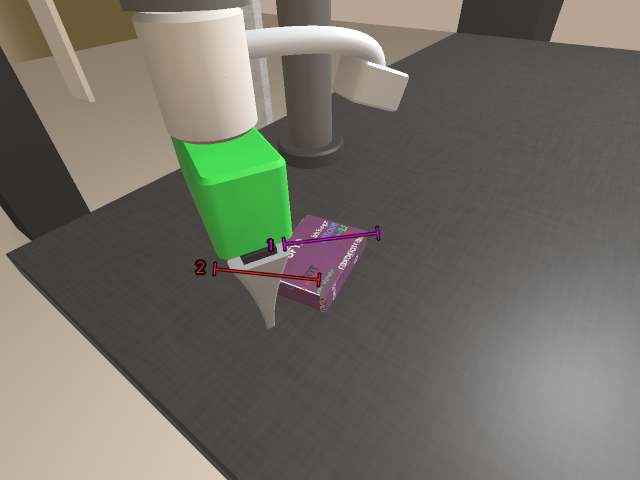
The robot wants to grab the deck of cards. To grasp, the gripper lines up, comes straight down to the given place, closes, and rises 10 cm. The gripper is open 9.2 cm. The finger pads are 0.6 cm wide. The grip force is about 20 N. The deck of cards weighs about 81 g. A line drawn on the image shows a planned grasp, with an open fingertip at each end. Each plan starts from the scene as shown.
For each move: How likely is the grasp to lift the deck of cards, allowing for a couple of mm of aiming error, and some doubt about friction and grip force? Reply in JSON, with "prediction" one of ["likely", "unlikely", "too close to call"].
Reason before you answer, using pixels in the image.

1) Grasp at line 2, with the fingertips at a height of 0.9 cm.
Open fingertips: (214, 268) and (318, 279)
Way in: a finger hits the deck of cards at (321, 271).
Answer: {"prediction": "unlikely"}

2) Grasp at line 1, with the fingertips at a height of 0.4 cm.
Open fingertips: (284, 244) and (377, 233)
Way in: clear.
The fingers overlap it by 1.4 cm from their tips.
They meet a corner or a slope.
That's too steep for friction to hold.
Answer: {"prediction": "unlikely"}
